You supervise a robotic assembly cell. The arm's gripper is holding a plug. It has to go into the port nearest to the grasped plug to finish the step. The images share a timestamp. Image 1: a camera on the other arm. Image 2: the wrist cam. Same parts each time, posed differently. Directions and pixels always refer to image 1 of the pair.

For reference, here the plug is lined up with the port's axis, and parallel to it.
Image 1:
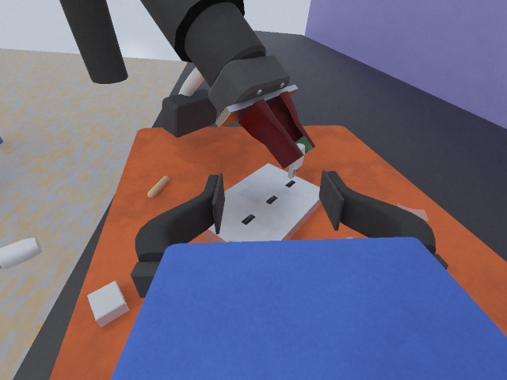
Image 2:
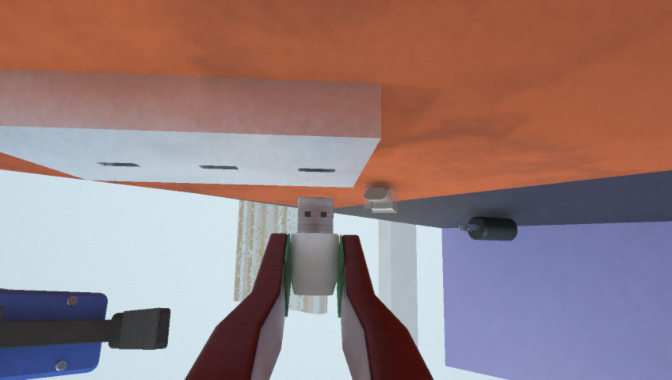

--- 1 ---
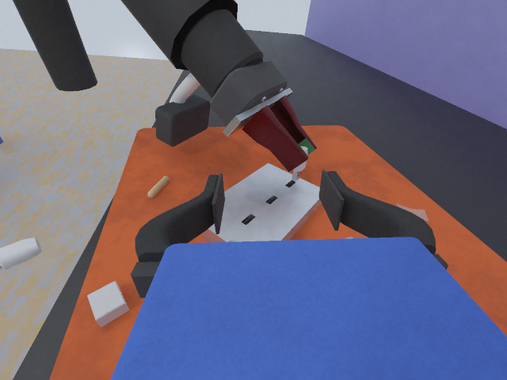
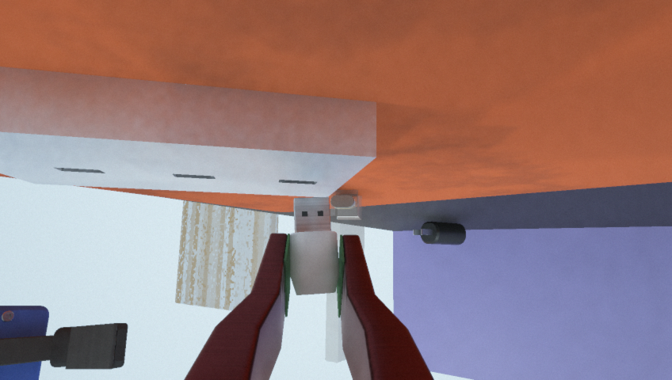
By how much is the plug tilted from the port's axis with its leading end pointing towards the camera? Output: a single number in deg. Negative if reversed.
5.4

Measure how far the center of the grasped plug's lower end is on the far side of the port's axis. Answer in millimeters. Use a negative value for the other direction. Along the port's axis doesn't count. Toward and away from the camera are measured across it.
3.6

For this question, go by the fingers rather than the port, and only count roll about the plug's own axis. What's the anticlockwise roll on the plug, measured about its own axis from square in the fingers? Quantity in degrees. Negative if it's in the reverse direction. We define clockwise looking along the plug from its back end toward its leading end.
-6.3
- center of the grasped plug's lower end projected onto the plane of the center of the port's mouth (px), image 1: (295, 182)
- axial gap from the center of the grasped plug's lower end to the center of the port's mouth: 5.1 mm

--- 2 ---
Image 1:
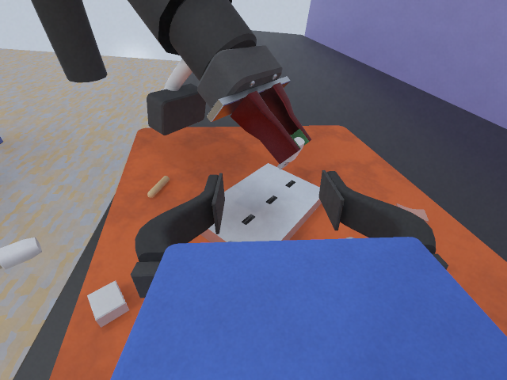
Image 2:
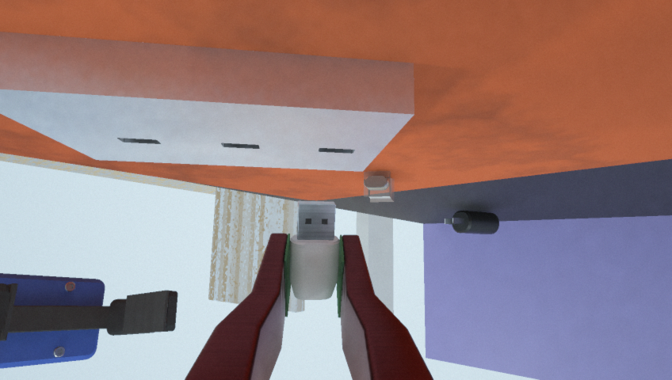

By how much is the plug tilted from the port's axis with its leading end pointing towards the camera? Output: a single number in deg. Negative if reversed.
-8.4

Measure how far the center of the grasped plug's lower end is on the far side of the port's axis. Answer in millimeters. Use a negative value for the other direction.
-2.6

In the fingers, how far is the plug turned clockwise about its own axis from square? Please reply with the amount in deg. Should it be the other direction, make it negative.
5.4
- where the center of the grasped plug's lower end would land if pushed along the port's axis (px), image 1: (279, 183)
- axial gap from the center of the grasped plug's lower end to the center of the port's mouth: 20.1 mm
